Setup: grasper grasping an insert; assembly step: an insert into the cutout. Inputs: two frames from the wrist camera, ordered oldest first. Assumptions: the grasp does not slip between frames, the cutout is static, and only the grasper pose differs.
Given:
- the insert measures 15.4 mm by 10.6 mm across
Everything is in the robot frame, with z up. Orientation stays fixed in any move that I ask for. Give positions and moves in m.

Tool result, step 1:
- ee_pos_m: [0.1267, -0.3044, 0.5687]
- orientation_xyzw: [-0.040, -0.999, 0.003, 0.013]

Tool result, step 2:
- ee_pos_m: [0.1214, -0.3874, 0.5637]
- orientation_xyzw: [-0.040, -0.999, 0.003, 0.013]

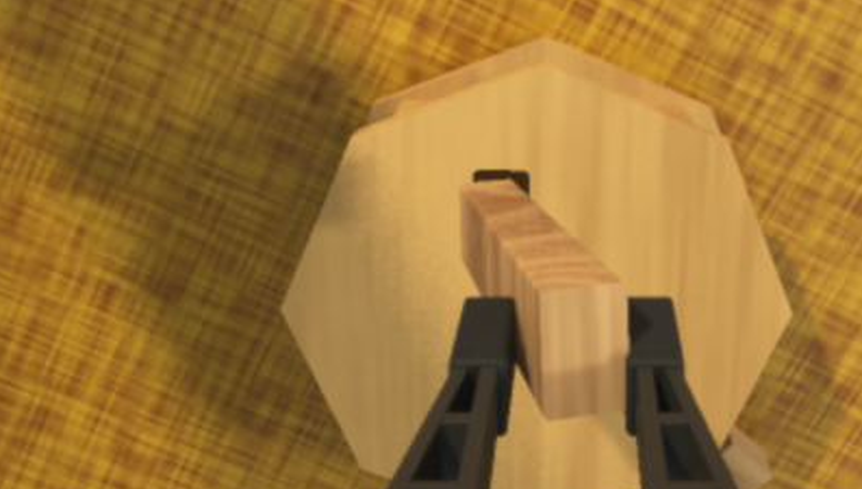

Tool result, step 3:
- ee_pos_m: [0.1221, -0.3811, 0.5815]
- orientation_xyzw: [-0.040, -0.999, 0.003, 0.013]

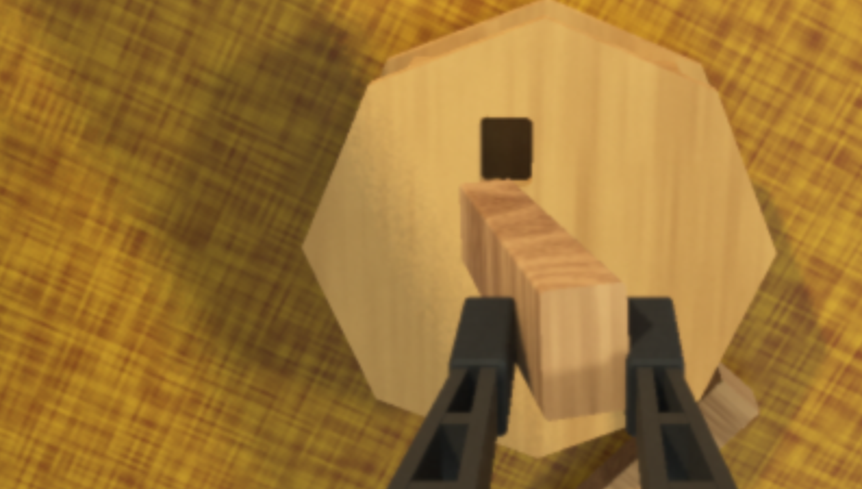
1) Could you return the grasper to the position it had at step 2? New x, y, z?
[0.1214, -0.3874, 0.5637]
